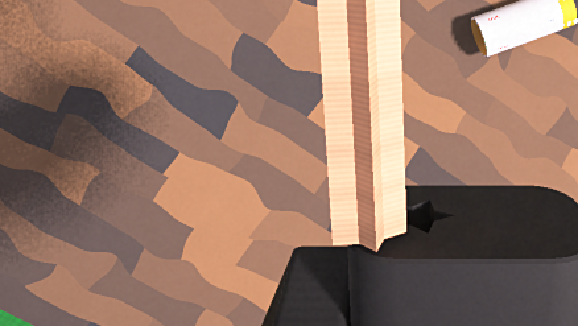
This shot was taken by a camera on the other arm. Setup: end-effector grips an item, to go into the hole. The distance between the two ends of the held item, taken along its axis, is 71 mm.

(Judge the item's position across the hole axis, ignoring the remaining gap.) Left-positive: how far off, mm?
6 mm
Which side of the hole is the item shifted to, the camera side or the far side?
The camera side, 6 mm.
